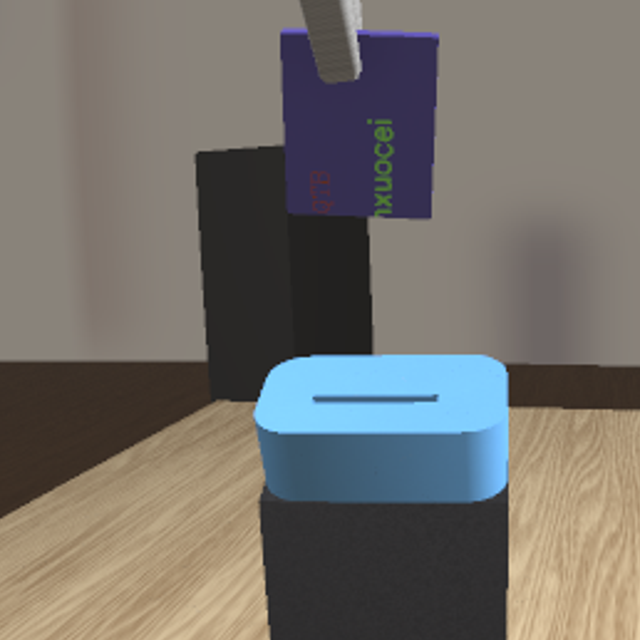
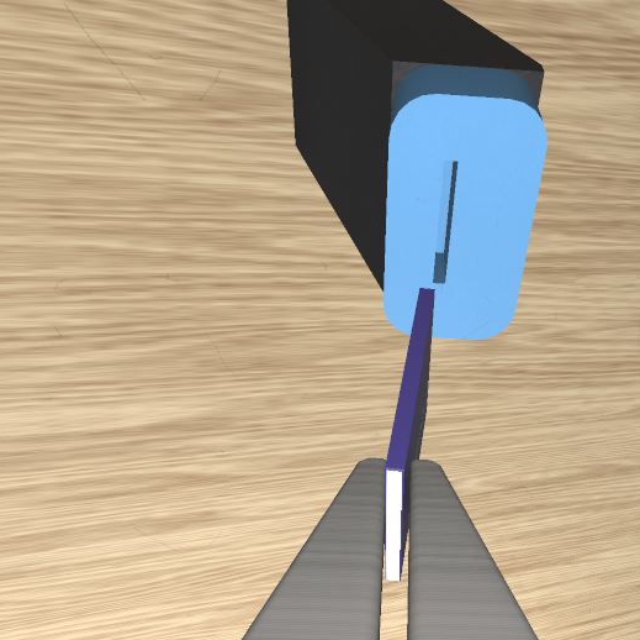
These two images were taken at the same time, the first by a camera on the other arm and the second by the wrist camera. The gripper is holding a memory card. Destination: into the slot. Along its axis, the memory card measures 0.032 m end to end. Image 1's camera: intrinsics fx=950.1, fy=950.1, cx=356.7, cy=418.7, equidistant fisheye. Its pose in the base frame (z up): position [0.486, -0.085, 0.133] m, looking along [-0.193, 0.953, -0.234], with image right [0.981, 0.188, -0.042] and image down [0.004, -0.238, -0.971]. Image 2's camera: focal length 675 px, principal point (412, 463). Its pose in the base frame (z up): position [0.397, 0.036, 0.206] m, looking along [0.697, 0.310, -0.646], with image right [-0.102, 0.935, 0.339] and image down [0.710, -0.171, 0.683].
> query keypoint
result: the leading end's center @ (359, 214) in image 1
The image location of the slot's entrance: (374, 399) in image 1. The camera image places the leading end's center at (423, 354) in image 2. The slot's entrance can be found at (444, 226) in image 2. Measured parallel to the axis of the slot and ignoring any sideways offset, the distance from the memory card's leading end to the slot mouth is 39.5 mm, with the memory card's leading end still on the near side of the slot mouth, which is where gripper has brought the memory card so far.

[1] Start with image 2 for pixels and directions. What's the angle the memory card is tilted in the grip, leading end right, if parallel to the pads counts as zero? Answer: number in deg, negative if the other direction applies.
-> 6
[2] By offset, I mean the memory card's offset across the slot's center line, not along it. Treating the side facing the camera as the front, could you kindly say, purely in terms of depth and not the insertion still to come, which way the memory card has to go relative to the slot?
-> Toward the front
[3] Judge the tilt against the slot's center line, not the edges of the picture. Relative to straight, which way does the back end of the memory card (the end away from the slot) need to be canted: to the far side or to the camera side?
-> Camera side
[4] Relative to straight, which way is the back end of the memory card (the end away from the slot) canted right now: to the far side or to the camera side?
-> Far side
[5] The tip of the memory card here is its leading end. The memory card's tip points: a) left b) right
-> b
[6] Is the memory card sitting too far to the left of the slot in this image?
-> Yes
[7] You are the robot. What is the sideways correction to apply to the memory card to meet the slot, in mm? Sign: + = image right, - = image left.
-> +4.0 mm
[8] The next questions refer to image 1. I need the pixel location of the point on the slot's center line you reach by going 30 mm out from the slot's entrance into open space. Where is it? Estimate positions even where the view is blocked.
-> (360, 256)
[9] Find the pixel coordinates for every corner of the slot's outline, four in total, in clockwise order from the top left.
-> (312, 396), (438, 394), (437, 402), (310, 403)
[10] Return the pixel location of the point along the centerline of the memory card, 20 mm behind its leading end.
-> (359, 103)
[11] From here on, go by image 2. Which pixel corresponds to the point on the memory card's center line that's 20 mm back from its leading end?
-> (406, 455)
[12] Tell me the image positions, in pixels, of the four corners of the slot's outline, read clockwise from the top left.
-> (443, 160), (458, 161), (445, 283), (432, 283)
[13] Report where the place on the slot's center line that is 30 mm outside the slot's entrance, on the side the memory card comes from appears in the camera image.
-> (448, 313)
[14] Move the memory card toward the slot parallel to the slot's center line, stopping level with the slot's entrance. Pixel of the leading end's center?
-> (423, 230)
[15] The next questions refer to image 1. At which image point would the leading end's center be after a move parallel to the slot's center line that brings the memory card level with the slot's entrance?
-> (378, 410)
